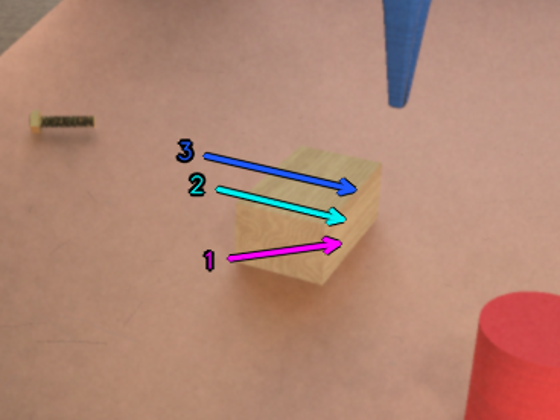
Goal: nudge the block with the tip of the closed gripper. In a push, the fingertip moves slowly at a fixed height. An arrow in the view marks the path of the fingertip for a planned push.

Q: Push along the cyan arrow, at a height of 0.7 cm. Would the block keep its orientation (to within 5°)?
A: No
